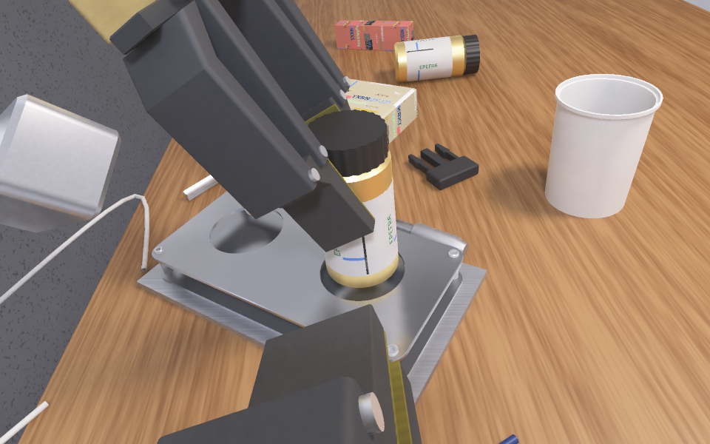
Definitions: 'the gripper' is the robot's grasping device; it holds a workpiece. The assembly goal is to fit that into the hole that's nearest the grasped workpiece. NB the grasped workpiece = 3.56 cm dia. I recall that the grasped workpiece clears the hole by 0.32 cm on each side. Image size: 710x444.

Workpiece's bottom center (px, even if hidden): (362, 264)
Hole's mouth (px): (362, 268)
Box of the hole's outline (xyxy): [319, 240, 404, 301]
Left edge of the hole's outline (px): (319, 274)
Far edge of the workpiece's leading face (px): (359, 243)
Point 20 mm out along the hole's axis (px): (357, 237)
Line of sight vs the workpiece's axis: 47 degrees
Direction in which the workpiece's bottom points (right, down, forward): [0.11, 0.78, 0.62]
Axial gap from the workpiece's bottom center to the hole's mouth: 0.2 mm
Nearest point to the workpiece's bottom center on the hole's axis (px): (362, 268)
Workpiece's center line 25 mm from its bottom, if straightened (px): (357, 225)
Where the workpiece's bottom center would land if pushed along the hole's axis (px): (362, 264)
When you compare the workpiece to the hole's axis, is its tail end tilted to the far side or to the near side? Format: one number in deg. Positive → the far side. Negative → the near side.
0
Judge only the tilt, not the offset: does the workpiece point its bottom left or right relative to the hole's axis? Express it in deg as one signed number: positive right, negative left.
0
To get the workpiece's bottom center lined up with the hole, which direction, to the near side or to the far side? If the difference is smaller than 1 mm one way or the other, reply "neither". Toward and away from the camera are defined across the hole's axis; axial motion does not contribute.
Near side
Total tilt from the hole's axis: 0 degrees
